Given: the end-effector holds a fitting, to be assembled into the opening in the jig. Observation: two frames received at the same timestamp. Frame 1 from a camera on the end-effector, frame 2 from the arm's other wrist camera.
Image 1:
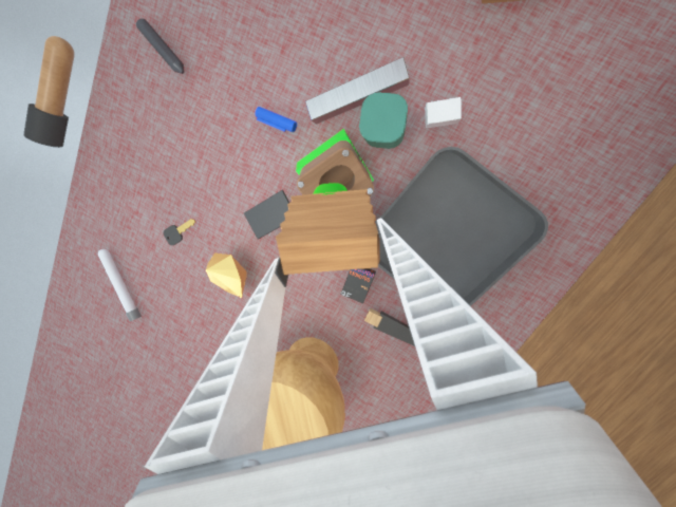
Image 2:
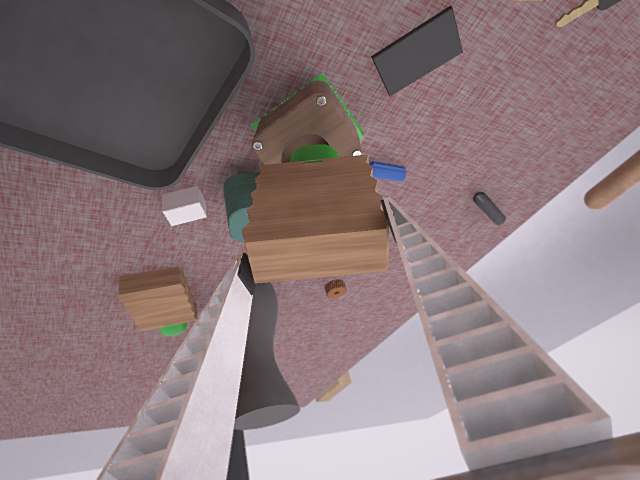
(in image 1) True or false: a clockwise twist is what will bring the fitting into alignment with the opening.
False
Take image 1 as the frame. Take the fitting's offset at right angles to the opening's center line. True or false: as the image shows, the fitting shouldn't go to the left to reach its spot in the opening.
True
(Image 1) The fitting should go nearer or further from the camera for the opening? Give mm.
Nearer, 5.0 mm.
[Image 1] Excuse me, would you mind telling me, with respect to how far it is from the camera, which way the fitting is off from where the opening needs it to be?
Too far from the camera
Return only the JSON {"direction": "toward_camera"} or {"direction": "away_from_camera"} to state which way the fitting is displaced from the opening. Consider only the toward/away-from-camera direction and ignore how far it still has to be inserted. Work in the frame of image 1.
{"direction": "away_from_camera"}
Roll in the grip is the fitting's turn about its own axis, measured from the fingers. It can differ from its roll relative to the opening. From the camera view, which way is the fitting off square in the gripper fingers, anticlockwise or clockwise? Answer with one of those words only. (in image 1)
clockwise
